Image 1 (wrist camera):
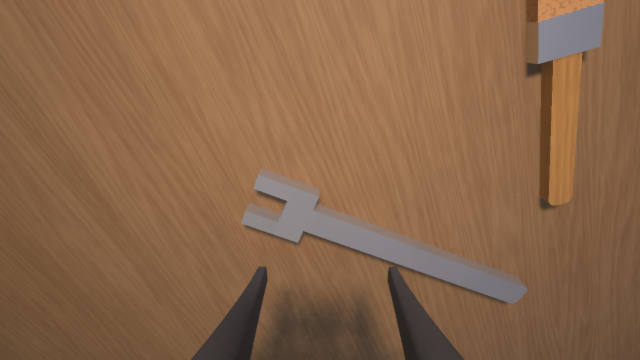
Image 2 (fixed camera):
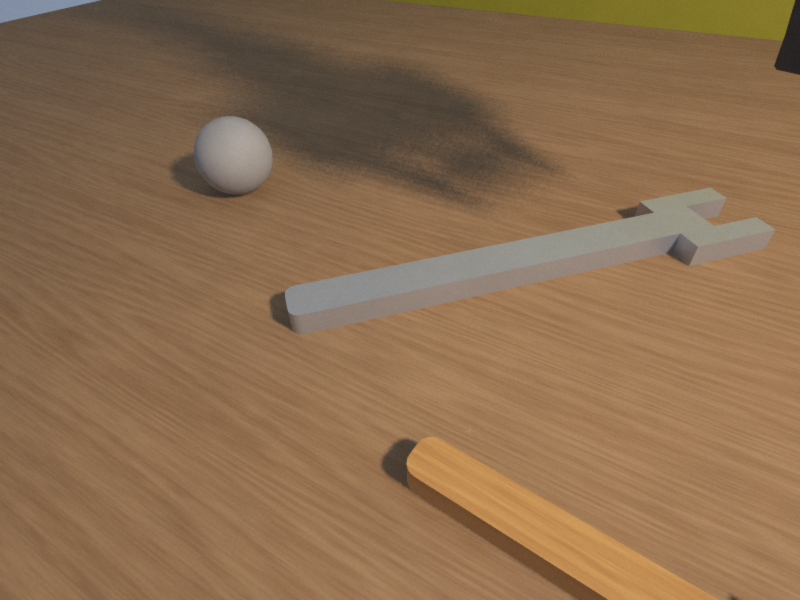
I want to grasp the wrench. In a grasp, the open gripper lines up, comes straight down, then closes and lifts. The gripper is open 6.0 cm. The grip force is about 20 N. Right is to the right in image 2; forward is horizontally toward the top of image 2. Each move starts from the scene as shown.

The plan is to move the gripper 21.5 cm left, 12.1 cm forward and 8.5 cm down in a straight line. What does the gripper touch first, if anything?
Nothing

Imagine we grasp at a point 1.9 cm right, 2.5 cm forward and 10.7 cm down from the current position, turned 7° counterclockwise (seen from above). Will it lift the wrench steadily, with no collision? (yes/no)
no

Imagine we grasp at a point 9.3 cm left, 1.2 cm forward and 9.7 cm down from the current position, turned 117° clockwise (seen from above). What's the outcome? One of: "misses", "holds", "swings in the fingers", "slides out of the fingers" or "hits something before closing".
misses

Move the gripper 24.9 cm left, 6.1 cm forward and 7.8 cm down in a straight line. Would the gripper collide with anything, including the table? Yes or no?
No

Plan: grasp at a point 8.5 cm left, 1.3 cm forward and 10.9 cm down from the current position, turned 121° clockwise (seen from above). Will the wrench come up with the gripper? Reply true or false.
true

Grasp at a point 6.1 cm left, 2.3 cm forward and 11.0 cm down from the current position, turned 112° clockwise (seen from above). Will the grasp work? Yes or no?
Yes

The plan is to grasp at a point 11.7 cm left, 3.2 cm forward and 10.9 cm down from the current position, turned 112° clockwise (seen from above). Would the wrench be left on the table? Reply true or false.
true

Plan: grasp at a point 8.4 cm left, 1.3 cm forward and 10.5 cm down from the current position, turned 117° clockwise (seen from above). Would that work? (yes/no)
yes
